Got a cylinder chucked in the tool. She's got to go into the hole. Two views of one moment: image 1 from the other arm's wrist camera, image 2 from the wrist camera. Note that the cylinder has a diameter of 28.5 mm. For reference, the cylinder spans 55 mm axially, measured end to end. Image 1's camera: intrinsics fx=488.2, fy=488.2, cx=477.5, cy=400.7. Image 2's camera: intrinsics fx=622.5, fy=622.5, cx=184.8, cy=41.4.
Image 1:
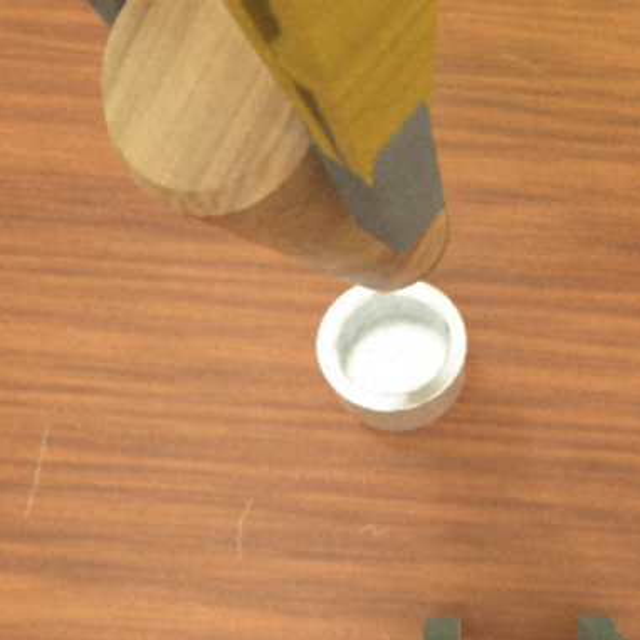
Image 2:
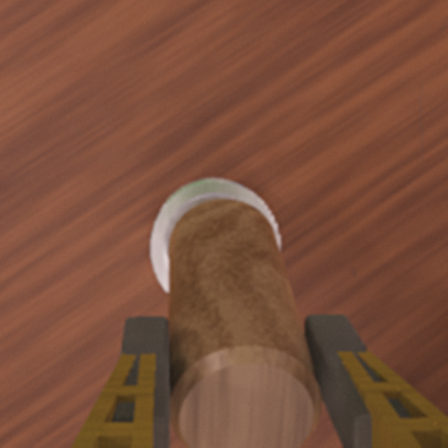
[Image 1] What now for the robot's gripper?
Tilt the cylinder's rear end 19.1° right and 18.9° away from the camera, pivoting on its leading end. Move the cylinder 6 mm left and 4 mm toward the camera. Then slide it straight in.
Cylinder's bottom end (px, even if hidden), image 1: [389, 227]
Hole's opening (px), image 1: [392, 340]
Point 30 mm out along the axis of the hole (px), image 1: [376, 281]
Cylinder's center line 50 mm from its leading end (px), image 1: [226, 98]
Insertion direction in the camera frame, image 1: [-0.04, 0.34, 0.94]
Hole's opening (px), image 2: [215, 246]
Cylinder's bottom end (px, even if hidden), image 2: [222, 242]
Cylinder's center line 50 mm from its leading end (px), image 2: [244, 397]
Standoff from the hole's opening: 42 mm
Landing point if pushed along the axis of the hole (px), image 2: [215, 224]
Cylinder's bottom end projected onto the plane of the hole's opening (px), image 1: [408, 323]

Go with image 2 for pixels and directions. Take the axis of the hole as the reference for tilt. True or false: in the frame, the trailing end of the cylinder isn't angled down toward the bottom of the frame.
False

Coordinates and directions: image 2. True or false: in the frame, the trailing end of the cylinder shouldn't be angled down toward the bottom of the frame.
True
